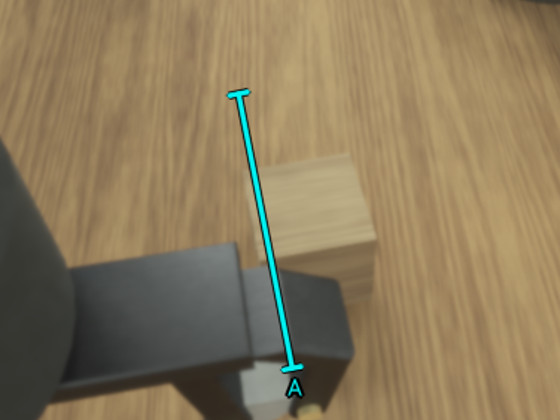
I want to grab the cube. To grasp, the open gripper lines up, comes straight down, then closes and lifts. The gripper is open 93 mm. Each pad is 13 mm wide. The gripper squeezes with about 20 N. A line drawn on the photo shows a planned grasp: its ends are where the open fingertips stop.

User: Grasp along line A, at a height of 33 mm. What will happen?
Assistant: The fingers miss it, and close on air.
